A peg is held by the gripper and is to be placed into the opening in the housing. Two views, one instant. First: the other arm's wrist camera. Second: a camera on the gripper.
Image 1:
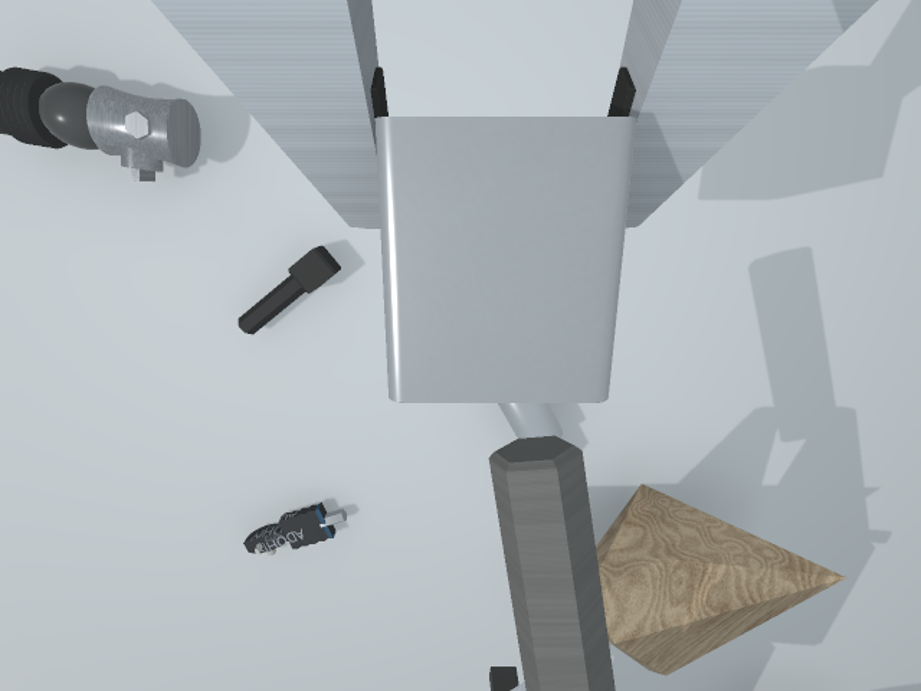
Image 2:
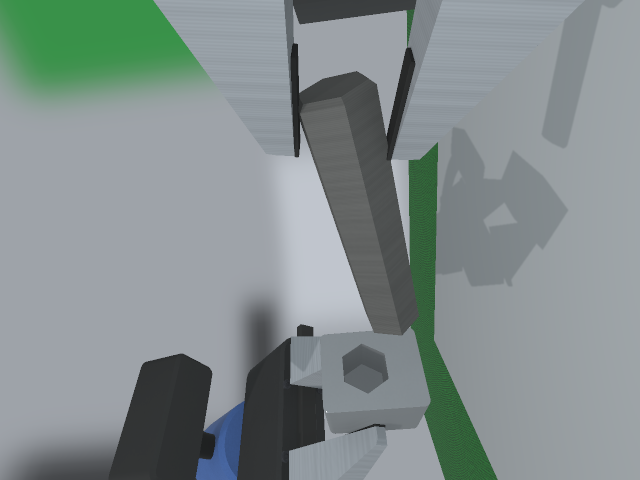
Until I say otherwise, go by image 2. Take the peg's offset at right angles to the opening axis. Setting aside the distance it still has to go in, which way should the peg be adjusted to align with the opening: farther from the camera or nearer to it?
Nearer

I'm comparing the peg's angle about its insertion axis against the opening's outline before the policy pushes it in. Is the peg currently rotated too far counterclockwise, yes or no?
Yes.

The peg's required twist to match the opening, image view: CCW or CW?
CW

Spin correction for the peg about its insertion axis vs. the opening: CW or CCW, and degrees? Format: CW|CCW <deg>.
CW 11.9

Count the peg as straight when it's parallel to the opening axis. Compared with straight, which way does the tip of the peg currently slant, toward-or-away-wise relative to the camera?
Toward the camera

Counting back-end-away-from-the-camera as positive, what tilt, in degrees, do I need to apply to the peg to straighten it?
-6.5 degrees

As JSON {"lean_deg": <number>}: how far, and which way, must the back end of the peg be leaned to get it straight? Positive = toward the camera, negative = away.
{"lean_deg": 6.5}

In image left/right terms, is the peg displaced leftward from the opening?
No

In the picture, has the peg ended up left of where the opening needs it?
No

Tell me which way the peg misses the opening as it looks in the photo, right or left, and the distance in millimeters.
Right, 7.8 millimeters

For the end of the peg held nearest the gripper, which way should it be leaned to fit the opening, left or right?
right

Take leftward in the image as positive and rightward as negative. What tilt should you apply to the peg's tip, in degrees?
13.1°
